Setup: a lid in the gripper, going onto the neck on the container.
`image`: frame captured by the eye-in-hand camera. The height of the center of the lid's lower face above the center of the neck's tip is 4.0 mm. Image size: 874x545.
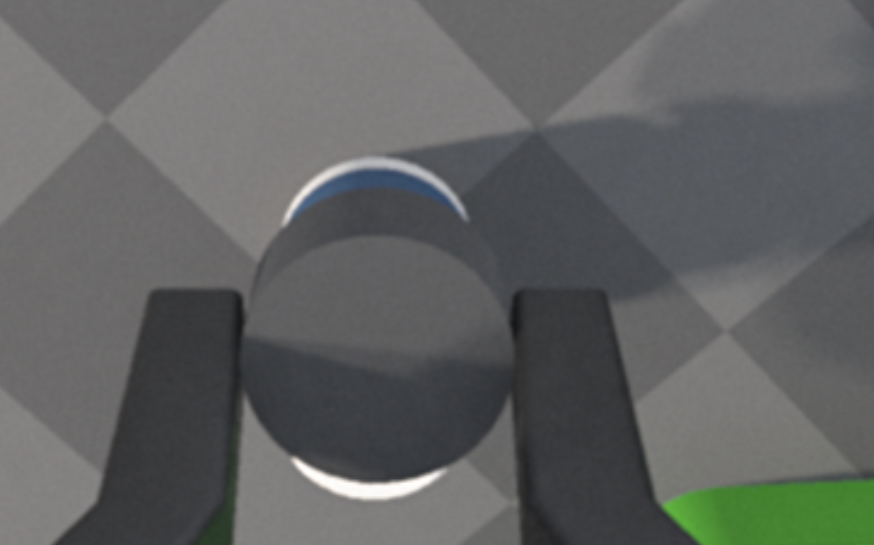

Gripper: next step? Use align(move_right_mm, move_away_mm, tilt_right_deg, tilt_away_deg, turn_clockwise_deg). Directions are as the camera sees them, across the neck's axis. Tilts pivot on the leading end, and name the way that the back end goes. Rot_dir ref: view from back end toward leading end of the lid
align(-0.3, 13.6, 0, 0, 0)
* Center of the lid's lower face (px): (378, 306)
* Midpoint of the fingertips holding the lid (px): (377, 324)
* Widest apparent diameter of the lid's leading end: 253 px
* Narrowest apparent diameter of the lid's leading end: 232 px
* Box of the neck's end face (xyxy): [277, 327, 470, 499]
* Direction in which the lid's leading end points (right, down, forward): [0.00, -0.43, 0.90]
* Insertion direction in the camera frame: [0.00, -0.43, 0.90]
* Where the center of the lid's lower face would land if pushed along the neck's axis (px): (378, 290)
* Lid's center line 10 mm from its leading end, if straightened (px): (377, 350)
